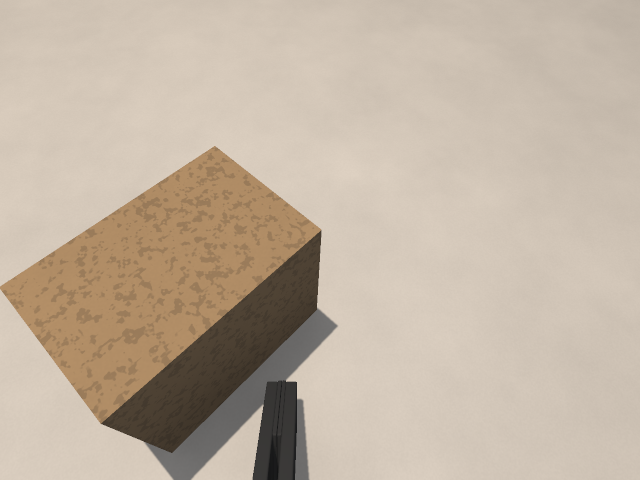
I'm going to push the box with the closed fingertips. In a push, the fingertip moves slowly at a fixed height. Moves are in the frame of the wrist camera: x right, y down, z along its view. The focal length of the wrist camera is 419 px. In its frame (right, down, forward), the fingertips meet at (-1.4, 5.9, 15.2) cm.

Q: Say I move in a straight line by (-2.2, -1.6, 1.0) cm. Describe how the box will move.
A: It slides along with almost no turn.

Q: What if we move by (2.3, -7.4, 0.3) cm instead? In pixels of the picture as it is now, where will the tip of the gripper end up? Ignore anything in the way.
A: (345, 201)
